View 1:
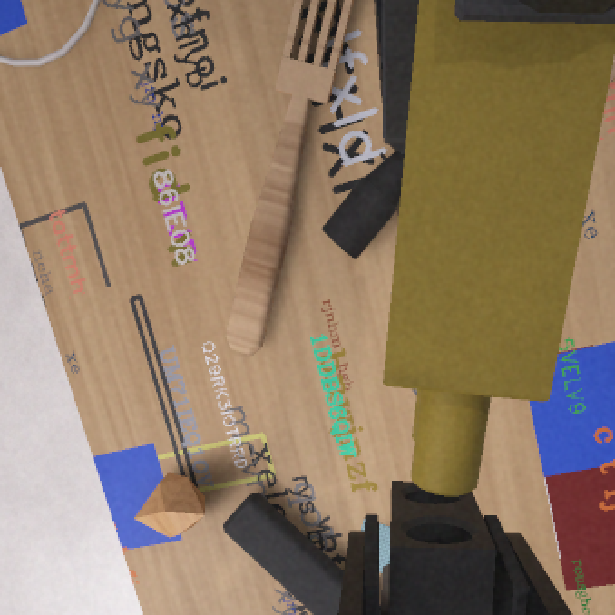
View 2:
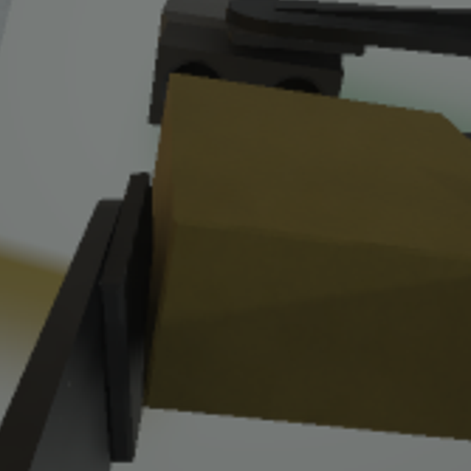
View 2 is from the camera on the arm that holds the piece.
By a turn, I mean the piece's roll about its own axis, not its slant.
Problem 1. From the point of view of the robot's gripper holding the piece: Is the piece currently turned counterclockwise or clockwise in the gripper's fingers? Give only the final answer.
Clockwise
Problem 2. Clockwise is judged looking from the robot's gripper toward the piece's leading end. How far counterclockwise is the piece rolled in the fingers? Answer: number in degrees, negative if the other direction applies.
-11
